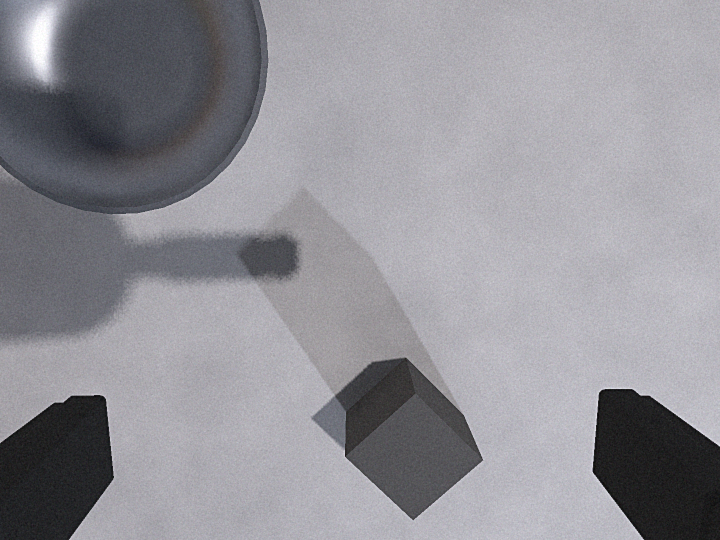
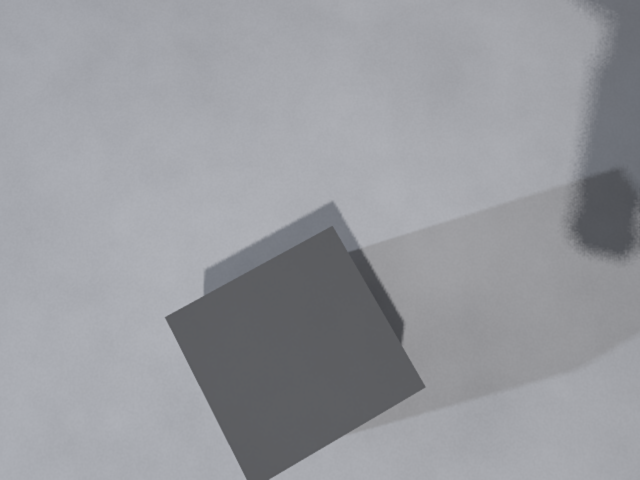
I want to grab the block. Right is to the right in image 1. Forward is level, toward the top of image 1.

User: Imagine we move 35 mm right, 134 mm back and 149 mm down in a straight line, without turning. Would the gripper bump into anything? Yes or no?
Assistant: No
